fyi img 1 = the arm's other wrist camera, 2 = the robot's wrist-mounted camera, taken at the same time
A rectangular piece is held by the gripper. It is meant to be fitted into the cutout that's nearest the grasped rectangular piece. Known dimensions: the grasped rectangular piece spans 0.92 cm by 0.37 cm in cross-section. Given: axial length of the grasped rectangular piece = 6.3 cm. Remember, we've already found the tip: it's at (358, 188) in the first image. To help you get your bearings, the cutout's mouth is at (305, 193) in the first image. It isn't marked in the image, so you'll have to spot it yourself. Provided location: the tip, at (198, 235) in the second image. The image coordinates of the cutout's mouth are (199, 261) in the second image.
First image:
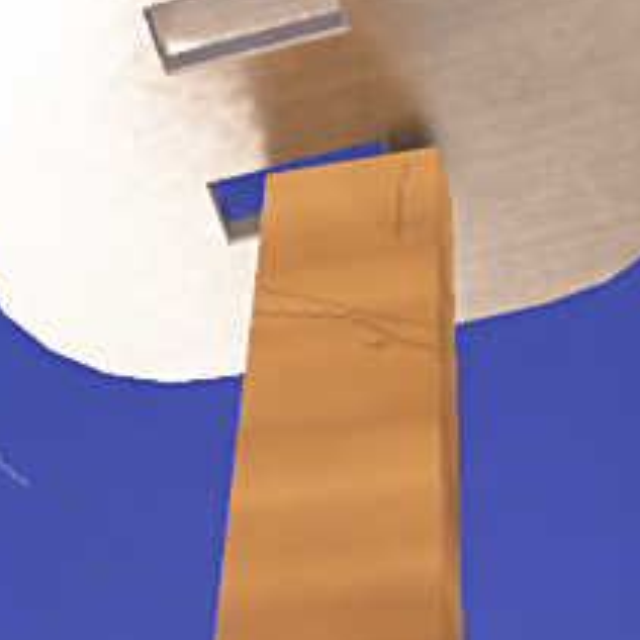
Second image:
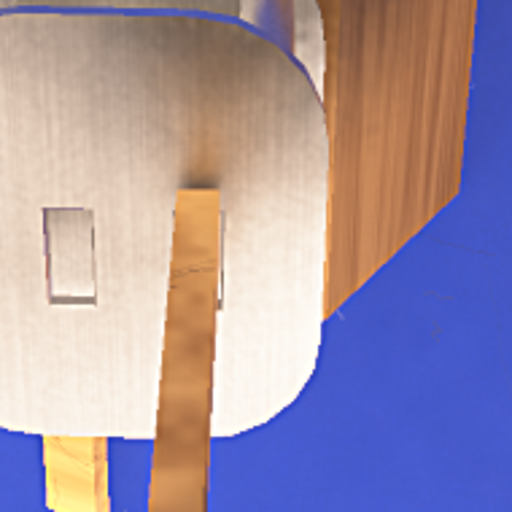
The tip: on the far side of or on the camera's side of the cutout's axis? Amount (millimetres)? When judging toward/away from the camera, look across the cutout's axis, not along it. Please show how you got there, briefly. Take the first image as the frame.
The first image: tip at (358, 188), cutout at (305, 193)
The second image: tip at (198, 235), cutout at (199, 261)
Let g be the gap along the axis, d the offset away from the first image's camera, and s the offset to the right in the first image
s ≈ 2.9 mm
In the first image it looks -0.1 mm out along the axis: 0.59 g + 0.81 d - 0.02 s = -0.1
In the second image it looks -0.3 mm across the axis (right is positive): 1.0 d + 0.08 s = -0.3
Solving: g = 0.7 mm, d = -0.5 mm
So: Camera's side, 0.5 mm
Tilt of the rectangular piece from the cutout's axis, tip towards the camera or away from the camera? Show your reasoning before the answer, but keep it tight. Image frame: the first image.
If it were straight, the rectangular piece would be seen about 36° from end-on
It's seen about 38° from end-on
Its tail end leans 38 - 36 = 2° away from the camera, so its tip points towards the camera
So: Towards
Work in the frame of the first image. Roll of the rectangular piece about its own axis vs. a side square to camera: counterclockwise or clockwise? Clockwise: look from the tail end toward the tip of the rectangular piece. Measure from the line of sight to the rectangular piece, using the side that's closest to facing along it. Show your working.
Across its tip, its midline runs from (275, 201) to (444, 174)
Square to the camera, that would run from (272, 182) to (446, 193)
So it's rolled about 16° counterclockwise
So: Counterclockwise
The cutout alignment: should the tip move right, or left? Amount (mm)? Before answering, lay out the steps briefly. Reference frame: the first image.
Tip at (358, 188), cutout at (305, 193)
Gap along the axis ≈ 0.7 mm
Pushed straight in, it lands at (357, 180)
Its miss has a component of 53.8 px right
Scale that way ≈ 18.67 px/mm
Offset = 53.8 / 18.67 = 2.9 mm
So: Left, 2.9 mm
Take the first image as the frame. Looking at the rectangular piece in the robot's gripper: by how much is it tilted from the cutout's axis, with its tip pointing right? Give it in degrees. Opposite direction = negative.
6
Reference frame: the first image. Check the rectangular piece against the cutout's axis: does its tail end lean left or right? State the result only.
Left
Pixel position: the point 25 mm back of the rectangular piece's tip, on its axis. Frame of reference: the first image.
(342, 562)
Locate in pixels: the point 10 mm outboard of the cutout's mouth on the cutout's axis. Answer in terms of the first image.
(316, 315)
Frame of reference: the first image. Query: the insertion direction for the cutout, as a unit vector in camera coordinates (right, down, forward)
[0.02, -0.44, 0.90]
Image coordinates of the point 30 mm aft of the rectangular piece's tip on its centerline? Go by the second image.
(182, 463)
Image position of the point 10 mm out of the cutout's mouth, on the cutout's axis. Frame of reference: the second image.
(193, 318)
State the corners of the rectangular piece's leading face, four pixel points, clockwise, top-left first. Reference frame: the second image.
(177, 189), (220, 190), (219, 279), (177, 278)
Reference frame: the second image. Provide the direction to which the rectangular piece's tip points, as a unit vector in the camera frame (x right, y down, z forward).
[0.02, -0.66, 0.75]
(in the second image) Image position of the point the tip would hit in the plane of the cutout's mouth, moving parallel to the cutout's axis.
(198, 231)
